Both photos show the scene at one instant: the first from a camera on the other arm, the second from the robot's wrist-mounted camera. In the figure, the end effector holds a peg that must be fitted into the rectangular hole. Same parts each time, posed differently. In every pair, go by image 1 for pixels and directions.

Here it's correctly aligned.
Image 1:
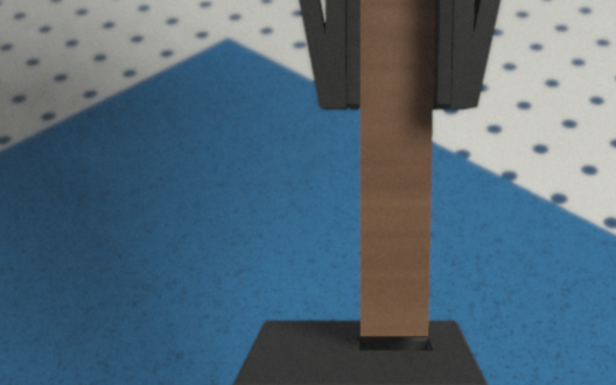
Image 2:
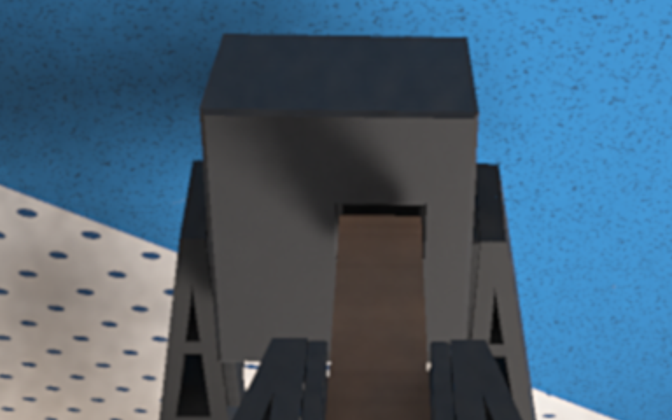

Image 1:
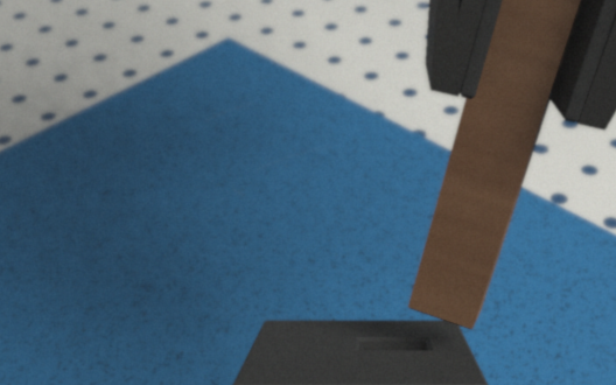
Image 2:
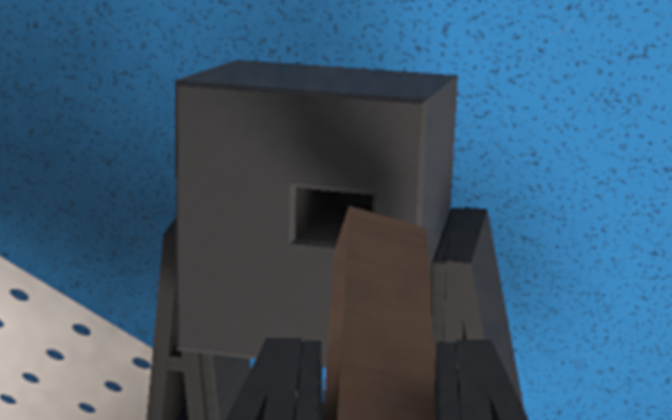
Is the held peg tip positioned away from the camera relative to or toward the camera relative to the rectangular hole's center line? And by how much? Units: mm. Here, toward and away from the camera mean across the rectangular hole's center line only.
0 mm

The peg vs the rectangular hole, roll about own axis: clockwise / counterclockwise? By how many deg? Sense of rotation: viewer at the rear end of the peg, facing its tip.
clockwise, 17 deg

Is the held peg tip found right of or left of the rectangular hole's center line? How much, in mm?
right, 7 mm

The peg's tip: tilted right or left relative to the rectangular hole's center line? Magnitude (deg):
left, 13 deg

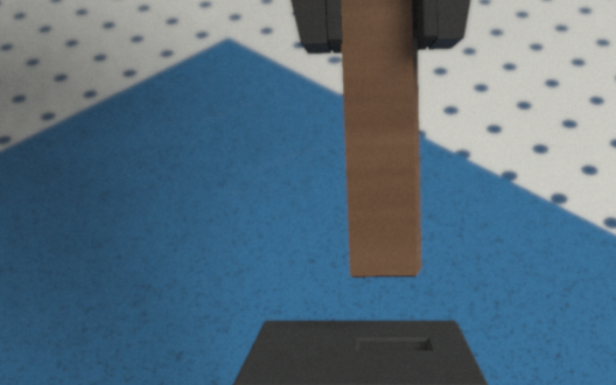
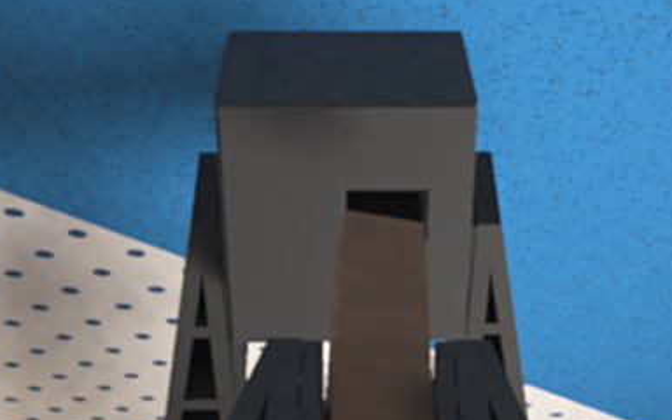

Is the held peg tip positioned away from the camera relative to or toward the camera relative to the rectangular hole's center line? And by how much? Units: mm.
away, 2 mm

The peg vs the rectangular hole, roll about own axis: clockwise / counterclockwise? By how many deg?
clockwise, 10 deg

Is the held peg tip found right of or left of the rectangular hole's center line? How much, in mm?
left, 1 mm

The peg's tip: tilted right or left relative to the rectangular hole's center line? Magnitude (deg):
right, 2 deg

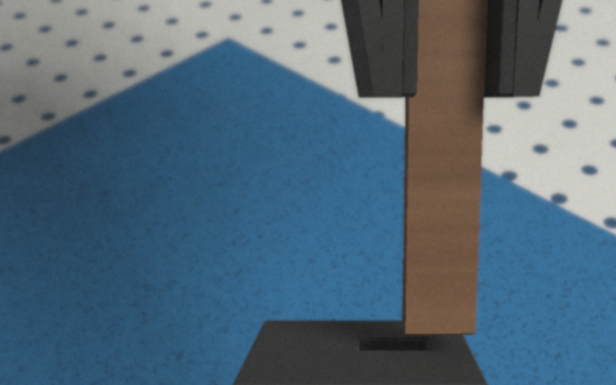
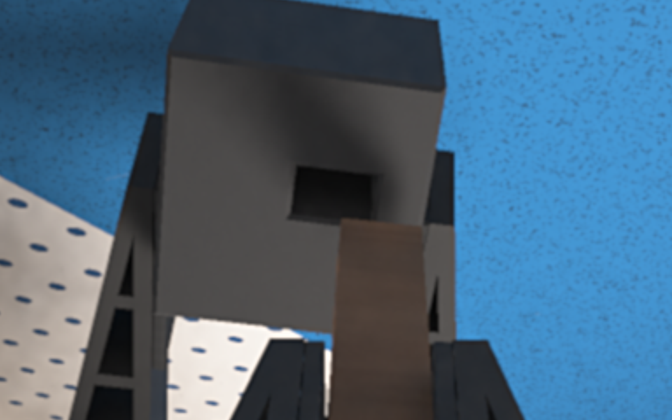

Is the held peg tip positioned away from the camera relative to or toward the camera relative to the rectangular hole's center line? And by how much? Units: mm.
toward, 4 mm

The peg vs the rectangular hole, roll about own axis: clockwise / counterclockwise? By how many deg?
counterclockwise, 2 deg

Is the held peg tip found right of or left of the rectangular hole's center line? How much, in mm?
right, 6 mm

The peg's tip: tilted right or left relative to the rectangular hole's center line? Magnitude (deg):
0 deg

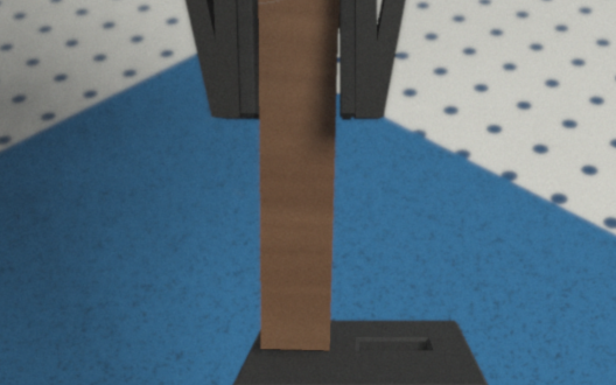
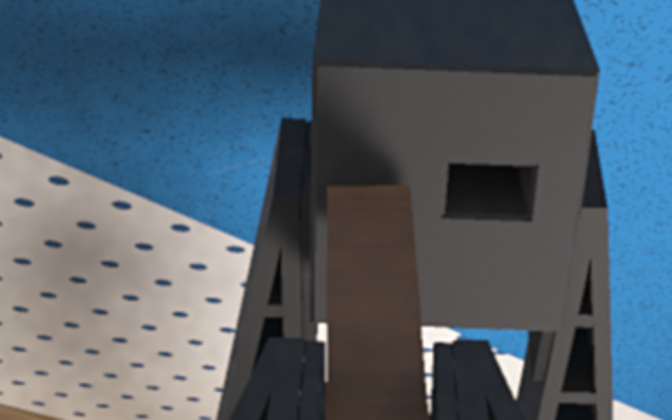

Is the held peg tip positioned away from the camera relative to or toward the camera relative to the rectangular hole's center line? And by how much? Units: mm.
toward, 2 mm

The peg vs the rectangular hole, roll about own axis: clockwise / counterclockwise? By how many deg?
counterclockwise, 2 deg

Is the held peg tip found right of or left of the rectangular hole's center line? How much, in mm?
left, 14 mm

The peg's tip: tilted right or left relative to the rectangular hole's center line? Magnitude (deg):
left, 2 deg
